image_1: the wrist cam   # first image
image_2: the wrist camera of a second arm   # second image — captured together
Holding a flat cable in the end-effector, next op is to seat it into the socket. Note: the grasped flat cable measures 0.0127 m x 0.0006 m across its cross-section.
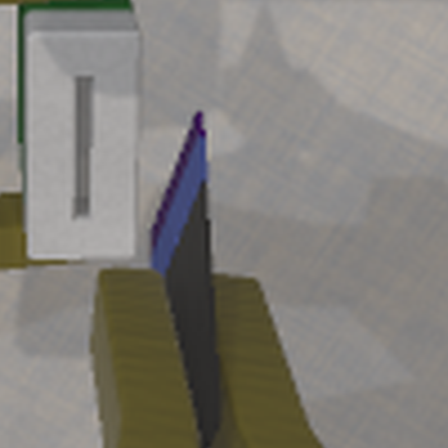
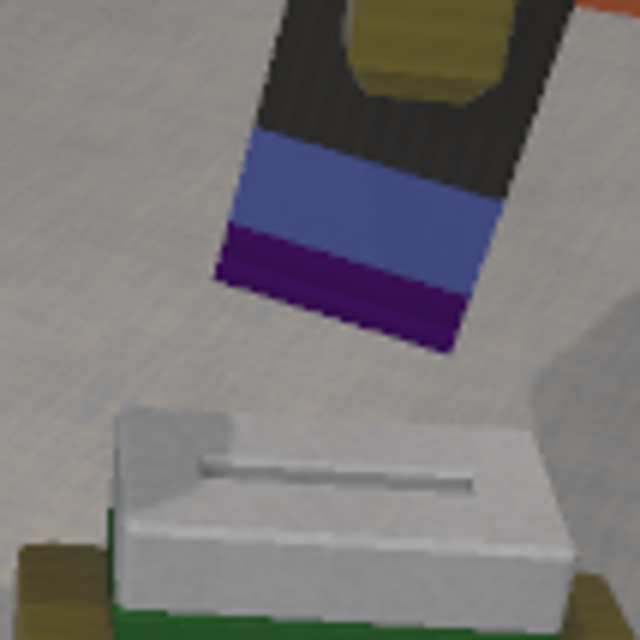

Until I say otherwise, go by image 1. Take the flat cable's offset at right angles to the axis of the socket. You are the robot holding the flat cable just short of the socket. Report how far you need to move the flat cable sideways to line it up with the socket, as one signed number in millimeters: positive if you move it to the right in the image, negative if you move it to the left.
-7.2 mm
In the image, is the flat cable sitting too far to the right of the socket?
Yes
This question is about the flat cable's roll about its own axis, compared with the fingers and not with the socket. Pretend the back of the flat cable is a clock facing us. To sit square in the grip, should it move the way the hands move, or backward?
It should move backward, 10°.
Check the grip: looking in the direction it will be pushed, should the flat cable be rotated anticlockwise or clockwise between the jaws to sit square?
It should be rotated anticlockwise between the jaws.
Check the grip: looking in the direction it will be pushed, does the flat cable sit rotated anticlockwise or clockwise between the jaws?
It sits rotated clockwise between the jaws.
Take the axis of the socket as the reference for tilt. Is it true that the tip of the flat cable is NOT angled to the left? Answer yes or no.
yes
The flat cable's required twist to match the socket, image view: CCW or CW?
CCW
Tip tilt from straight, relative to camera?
4° toward the camera.
